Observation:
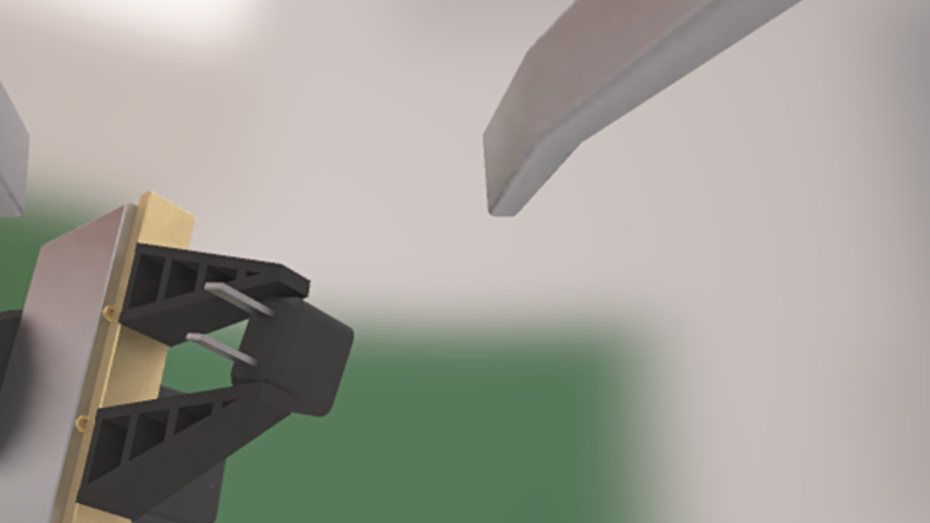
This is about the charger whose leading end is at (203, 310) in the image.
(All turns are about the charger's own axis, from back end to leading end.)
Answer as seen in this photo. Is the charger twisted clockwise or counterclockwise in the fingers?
Clockwise
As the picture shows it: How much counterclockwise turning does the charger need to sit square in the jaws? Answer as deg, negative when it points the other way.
14
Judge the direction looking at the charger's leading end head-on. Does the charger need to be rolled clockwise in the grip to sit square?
No
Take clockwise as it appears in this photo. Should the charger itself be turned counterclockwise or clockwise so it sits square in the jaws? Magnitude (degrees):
14° counterclockwise
